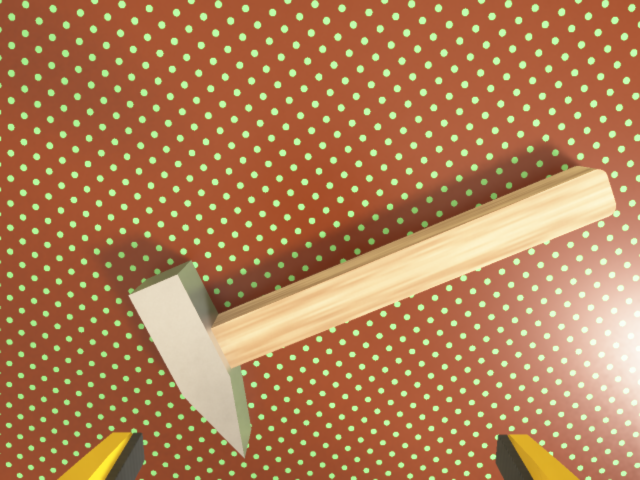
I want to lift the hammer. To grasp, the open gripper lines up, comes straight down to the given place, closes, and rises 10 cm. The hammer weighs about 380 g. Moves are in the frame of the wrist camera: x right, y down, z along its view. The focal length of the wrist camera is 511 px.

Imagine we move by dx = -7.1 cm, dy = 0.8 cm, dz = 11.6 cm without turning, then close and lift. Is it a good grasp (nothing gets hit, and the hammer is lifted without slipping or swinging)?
Yes

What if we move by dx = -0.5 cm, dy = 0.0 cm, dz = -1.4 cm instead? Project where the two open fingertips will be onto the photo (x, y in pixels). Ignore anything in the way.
(100, 471) and (494, 473)
